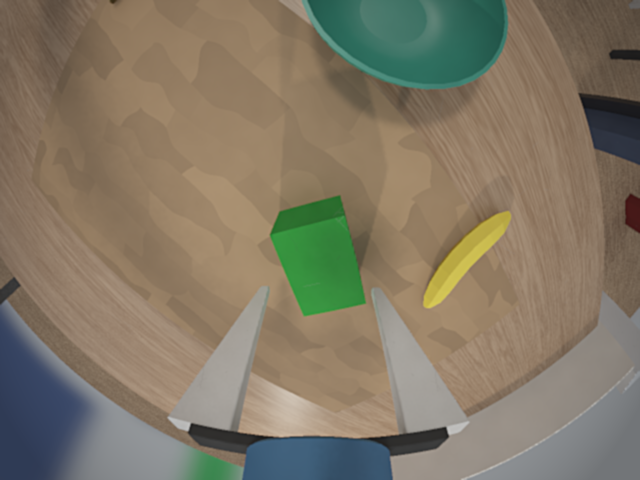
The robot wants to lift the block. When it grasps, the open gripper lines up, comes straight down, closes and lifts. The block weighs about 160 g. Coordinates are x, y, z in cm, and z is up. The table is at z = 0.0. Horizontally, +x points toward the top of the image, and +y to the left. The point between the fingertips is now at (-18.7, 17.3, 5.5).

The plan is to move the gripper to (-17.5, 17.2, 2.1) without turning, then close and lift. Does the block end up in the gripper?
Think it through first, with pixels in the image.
Open fingertips: (277, 251) and (368, 252)
Their height above the table: 2.1 cm
Way in: clear.
The fingers overlap it by 2.4 cm from their tips.
Width at the pads: 5.4 cm
Once gripped, the pads press on it about 15° from head-on.
Weight: about 160 g
Center of mass: (321, 256), 0.4 cm horizontally from the middle of where it's gripped
The pads can hold that.
Answer: Yes

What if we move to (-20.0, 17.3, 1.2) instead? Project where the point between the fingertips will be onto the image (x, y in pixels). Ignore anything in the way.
(321, 271)

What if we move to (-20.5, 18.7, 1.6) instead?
(304, 278)

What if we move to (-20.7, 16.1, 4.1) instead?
(336, 299)

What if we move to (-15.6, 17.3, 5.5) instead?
(320, 252)

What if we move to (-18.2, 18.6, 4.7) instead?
(303, 277)

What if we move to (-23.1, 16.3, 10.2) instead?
(334, 381)

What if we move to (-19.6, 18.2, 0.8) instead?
(311, 264)
